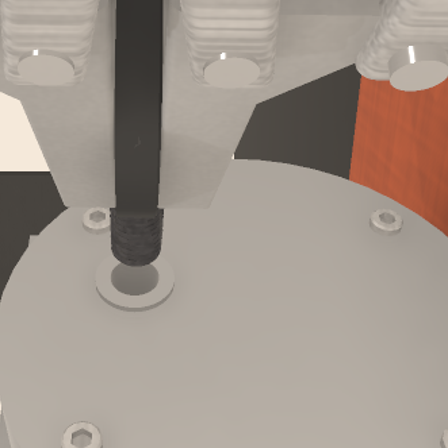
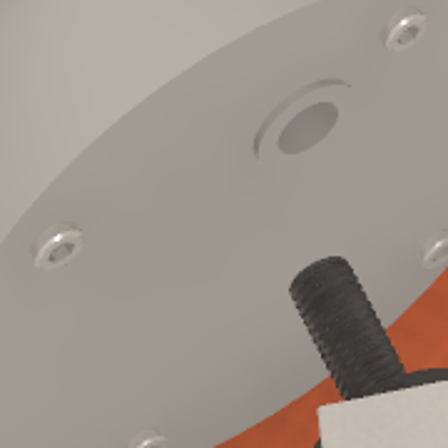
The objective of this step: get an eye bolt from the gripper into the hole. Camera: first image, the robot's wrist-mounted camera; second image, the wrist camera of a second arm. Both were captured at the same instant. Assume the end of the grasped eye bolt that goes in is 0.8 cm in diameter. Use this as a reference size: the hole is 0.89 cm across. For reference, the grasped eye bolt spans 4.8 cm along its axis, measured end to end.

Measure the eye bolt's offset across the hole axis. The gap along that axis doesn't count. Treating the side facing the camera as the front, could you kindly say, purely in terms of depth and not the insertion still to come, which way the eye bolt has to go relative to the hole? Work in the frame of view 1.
Toward the back
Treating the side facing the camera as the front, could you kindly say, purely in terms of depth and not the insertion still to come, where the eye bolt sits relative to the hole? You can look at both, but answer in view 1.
In front of it
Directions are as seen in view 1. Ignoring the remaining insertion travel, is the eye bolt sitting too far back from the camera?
No.
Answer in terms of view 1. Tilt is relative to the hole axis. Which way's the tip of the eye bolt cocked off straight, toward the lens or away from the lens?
Away
